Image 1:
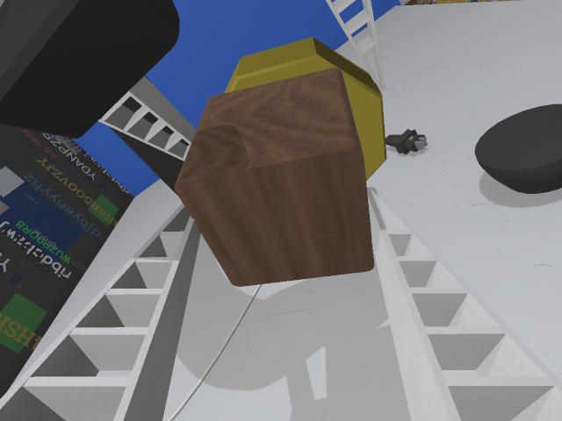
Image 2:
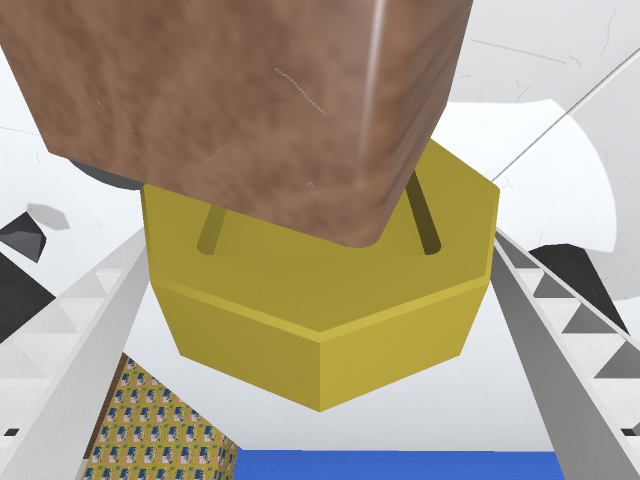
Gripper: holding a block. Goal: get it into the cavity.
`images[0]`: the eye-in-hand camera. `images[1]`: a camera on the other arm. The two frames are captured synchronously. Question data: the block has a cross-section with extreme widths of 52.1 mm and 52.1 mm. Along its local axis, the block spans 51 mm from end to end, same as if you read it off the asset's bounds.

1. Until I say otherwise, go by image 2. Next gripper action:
Swing the block's rear end 2° left, pivoting on its leading end. Turn it 24° counterclockwise, as seen from its rear end. Move the block 9 mm right and 21 mm to the far side. Then push it straight in.
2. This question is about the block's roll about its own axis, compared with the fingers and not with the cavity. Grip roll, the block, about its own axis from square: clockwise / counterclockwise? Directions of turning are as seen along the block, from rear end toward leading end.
counterclockwise
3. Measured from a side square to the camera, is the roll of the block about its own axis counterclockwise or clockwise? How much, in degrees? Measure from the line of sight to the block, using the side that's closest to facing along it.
29° clockwise
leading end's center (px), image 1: (287, 141)
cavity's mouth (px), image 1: (298, 150)
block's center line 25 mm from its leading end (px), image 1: (286, 178)
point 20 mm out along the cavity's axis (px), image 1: (300, 172)
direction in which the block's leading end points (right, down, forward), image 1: [0.03, -0.69, 0.72]
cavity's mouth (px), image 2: (319, 186)
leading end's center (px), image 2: (276, 121)
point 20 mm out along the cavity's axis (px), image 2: (319, 112)
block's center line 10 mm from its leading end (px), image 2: (274, 61)
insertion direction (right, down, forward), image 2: [0.00, 0.76, 0.65]
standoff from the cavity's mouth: 27 mm
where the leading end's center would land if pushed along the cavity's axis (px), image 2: (285, 237)
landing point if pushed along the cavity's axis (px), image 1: (286, 112)
